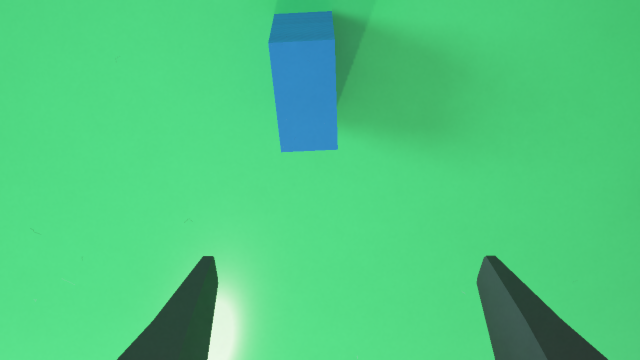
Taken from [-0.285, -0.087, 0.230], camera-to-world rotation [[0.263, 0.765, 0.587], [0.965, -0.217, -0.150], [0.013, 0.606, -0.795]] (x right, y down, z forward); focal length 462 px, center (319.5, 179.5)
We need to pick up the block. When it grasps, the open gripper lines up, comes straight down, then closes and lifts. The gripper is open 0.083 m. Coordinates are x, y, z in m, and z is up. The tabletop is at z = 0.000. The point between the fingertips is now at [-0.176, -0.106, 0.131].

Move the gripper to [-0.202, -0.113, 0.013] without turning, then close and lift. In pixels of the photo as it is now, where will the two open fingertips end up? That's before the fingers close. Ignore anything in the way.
[222, 52] and [393, 53]

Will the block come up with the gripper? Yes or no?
Yes

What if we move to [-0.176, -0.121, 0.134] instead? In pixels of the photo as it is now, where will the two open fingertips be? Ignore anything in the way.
[171, 284] and [436, 283]

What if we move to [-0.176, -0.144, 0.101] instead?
[136, 226] and [357, 226]

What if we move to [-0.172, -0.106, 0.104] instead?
[233, 220] and [460, 221]

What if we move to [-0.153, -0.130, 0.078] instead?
[208, 223] and [395, 223]

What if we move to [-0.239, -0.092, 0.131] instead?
[165, 79] and [525, 81]

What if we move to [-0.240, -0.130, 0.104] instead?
[65, 66] and [355, 68]
